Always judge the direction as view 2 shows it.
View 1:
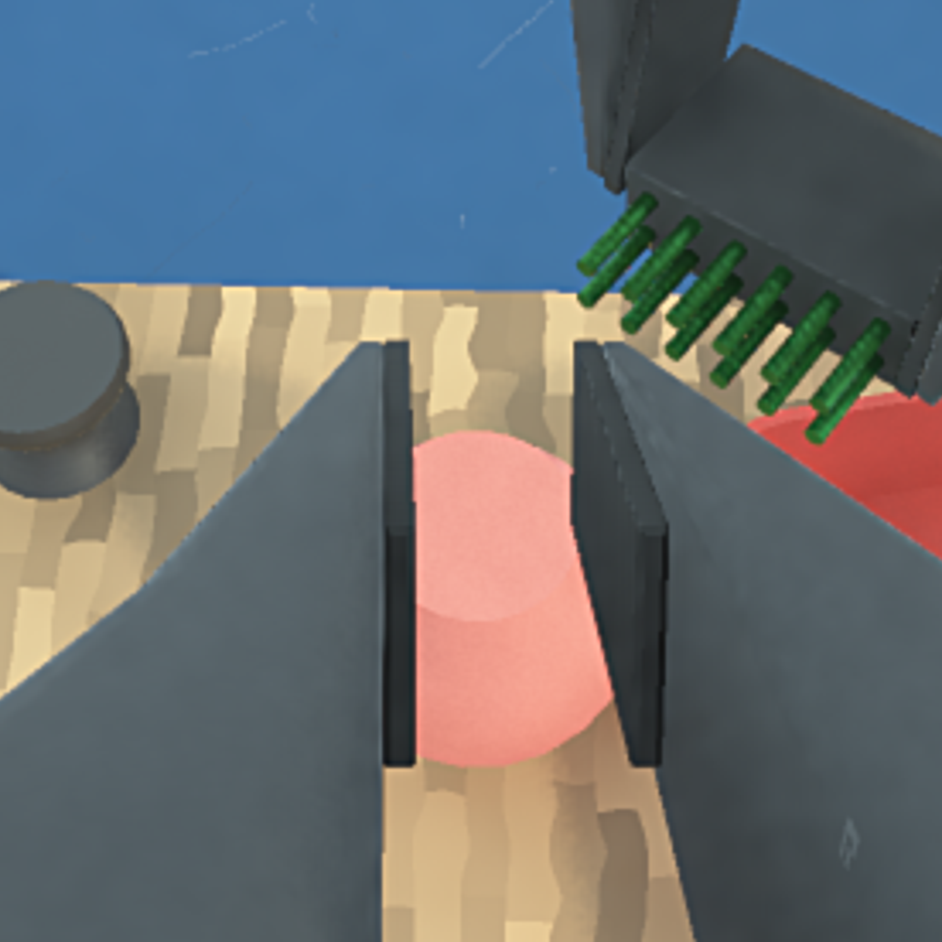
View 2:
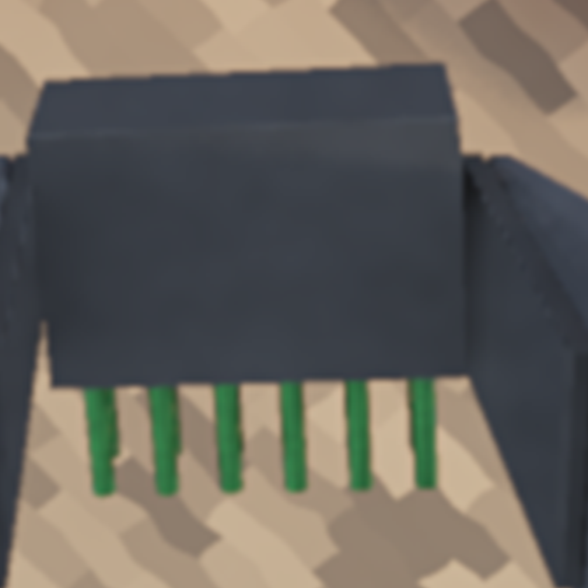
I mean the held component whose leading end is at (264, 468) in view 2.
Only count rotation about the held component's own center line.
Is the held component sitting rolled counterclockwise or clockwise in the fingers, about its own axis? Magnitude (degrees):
4 degrees clockwise
